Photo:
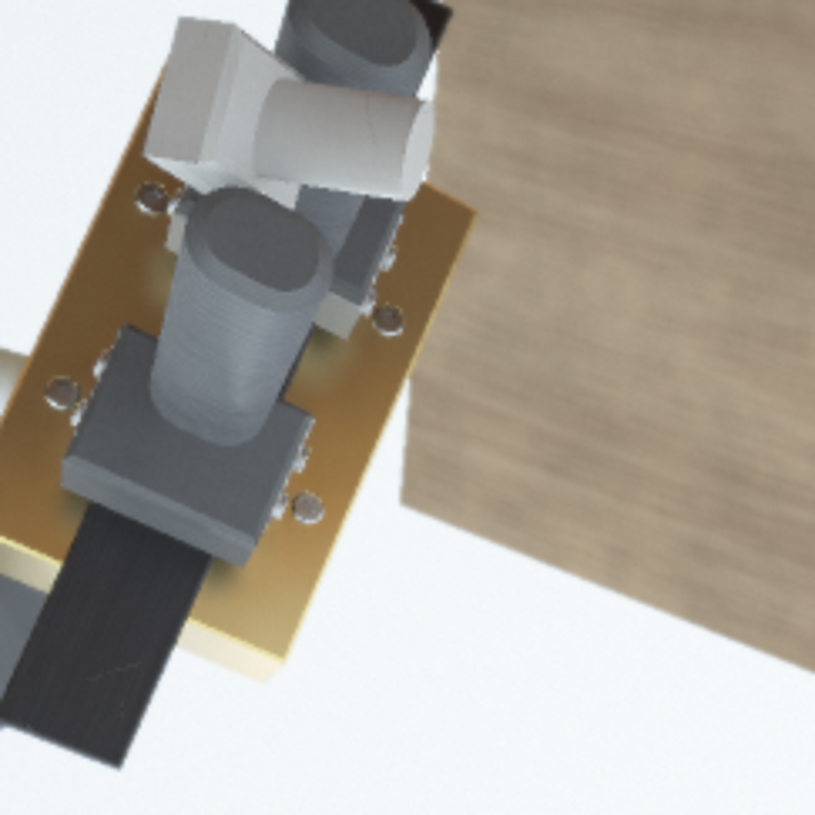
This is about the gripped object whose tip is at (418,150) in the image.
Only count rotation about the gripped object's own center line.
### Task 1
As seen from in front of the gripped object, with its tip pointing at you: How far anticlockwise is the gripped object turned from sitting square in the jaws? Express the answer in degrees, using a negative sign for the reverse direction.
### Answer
10.2

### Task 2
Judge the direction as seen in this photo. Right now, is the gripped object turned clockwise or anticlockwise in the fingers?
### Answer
anticlockwise
